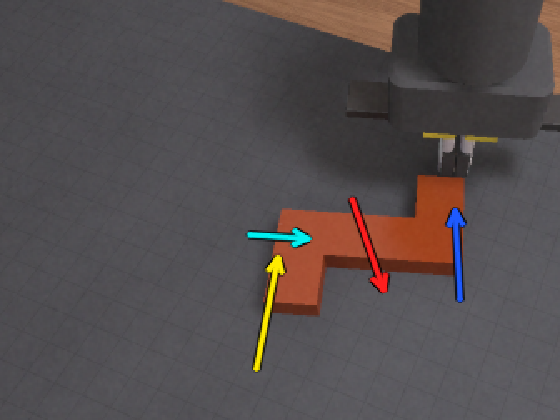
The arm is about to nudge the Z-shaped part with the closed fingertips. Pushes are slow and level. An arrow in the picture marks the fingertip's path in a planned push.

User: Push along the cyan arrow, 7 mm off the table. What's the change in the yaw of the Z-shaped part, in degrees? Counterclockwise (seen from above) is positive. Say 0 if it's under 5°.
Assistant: 0
